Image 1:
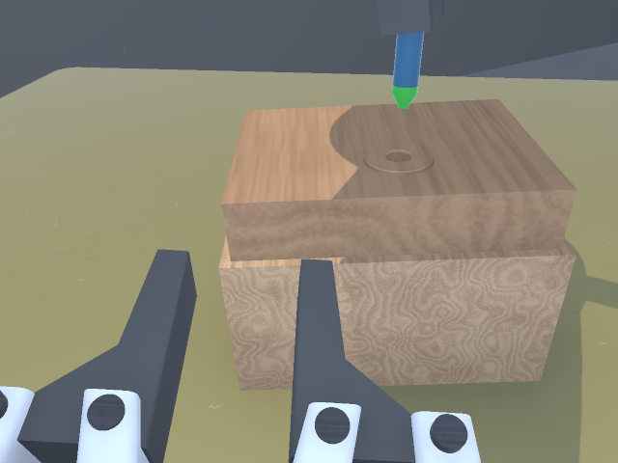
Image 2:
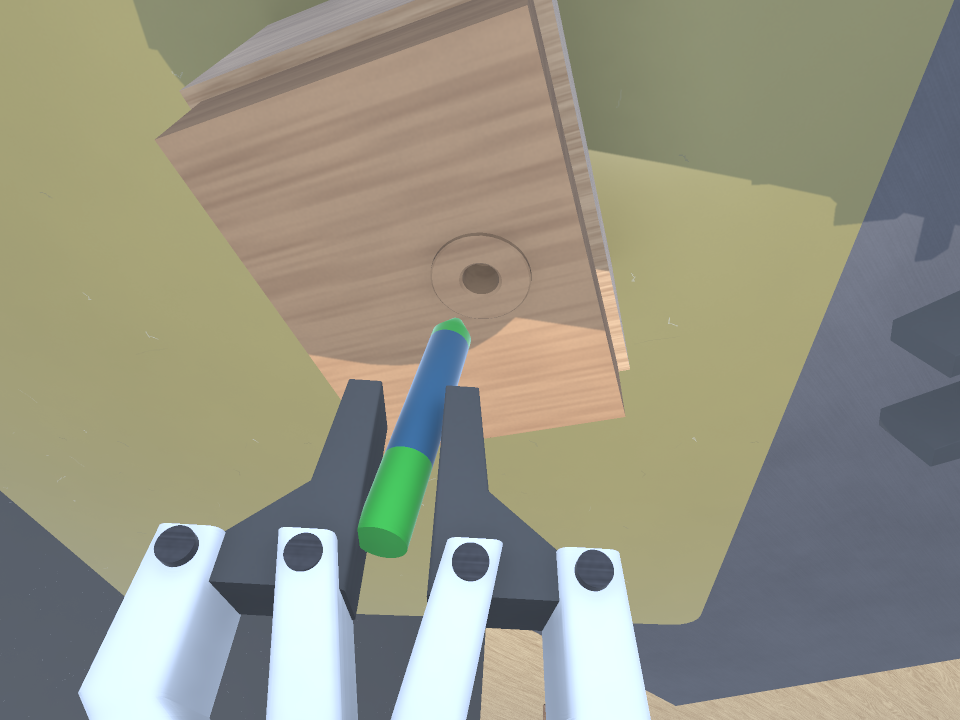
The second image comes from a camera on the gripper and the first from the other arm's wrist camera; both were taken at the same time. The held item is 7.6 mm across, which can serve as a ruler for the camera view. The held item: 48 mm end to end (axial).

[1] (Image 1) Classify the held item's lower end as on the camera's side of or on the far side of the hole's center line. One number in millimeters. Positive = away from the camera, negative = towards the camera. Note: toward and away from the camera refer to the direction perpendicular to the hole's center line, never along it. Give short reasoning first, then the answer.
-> Image 1: tip at (403, 107), hole at (398, 155)
Image 2: tip at (456, 322), hole at (480, 280)
Let g be the gap along the axis, d the offset away from image 1's camera, and s the offset to the right in image 1
s ≈ 0.5 mm
In image 1 it looks 14.5 mm out along the axis: 0.9 g + 0.43 d = 14.5
In image 2 it looks -3.7 mm across the axis (right is positive): -0.97 d - 0.25 s = -3.7
Solving: g = 14.4 mm, d = 3.7 mm
Final answer: 3.7
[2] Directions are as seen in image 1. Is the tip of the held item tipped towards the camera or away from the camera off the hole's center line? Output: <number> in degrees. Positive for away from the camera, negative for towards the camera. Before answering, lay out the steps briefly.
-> Tip at (403, 107)
20 mm back along its center line: (409, 39)
If it were straight, that would be at (406, 40)
The difference has a component of 1.9 px away from the camera
At about 0.9 px/mm, that's 1.9 / 0.9 = 2.1 mm
Its rear end leans asin(2.1 / 20) = 6° that way, so its tip points towards the camera
Final answer: -6
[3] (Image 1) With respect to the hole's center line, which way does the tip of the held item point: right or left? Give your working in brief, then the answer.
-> Tip at (403, 107)
20 mm back along its center line: (409, 39)
If it were straight, that would be at (406, 40)
The difference has a component of 3.1 px right
At about 3.56 px/mm, that's 3.1 / 3.56 = 0.9 mm
Its rear end leans asin(0.9 / 20) = 3° that way, so its tip points left
Final answer: left
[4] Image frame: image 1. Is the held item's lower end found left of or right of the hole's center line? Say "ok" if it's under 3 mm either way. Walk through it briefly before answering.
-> Tip at (403, 107), hole at (398, 155)
Gap along the axis ≈ 14.3 mm
Pushed straight in, it lands at (400, 150)
Its miss has a component of 1.7 px right
Scale that way ≈ 3.2 px/mm
Offset = 1.7 / 3.2 = 0.5 mm
Final answer: ok
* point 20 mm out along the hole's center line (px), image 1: (401, 93)
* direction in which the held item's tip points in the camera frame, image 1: [-0.02, 0.88, 0.47]
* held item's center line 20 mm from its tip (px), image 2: (431, 394)
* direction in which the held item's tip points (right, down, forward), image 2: [0.18, -0.65, 0.73]
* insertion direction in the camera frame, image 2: [0.07, -0.68, 0.73]
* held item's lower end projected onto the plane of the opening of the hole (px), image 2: (463, 280)
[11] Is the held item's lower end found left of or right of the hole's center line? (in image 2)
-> left
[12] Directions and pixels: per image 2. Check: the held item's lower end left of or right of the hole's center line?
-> left
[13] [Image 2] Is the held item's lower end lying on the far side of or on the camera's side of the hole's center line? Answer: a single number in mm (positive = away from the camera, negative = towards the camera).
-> 0.5
